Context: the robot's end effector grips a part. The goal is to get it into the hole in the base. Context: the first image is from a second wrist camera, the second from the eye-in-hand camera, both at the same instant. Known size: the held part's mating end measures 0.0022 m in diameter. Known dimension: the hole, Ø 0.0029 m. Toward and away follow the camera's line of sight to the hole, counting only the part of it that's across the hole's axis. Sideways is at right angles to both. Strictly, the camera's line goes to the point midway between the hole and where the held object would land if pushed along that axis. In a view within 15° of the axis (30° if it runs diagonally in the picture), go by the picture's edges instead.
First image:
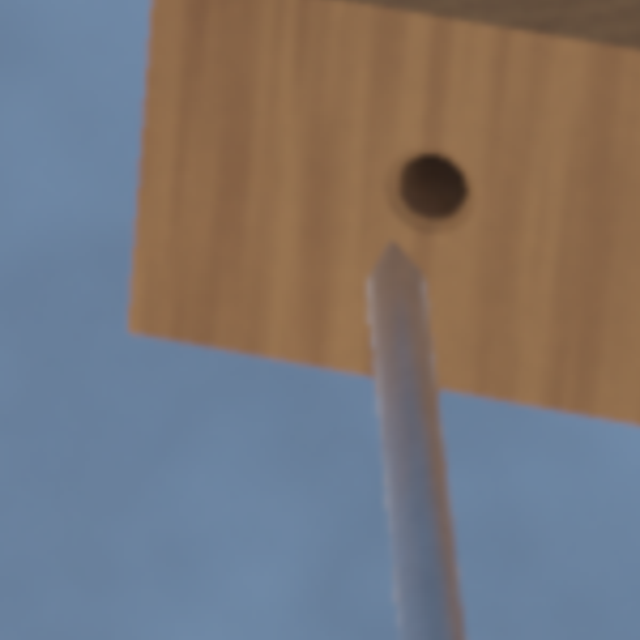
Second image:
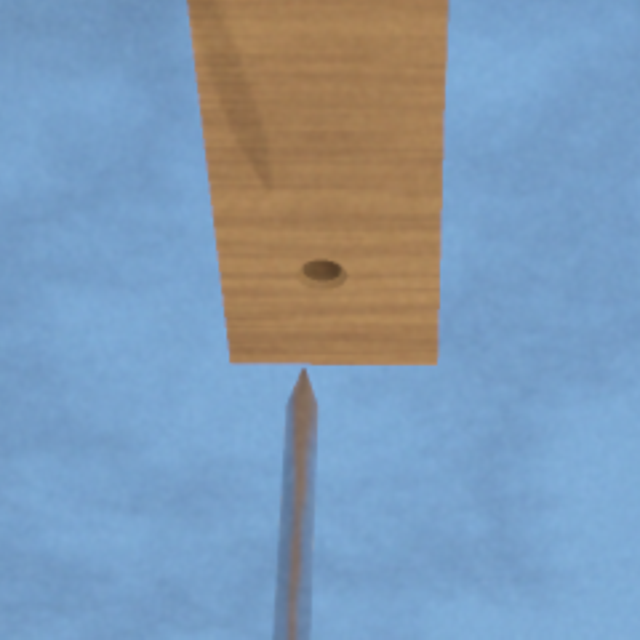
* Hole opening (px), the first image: [430, 191]
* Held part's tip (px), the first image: [391, 244]
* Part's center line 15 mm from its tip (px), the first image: [412, 441]
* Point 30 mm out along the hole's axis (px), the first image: [238, 545]
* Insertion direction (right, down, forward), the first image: [0.20, -0.31, 0.93]
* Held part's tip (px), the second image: [303, 369]
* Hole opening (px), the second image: [321, 275]
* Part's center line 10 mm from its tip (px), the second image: [298, 490]
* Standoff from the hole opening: 7.3 mm
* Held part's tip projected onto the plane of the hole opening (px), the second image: [308, 274]
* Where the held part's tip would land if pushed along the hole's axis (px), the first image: [432, 169]
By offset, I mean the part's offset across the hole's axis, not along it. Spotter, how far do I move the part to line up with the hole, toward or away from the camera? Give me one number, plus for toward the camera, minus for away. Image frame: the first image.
-0.9 mm
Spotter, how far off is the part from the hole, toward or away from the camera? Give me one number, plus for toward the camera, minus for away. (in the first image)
+0.9 mm
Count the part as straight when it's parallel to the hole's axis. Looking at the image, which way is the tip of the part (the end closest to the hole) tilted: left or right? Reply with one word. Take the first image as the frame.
left
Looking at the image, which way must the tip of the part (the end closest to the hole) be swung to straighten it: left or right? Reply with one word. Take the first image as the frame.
right
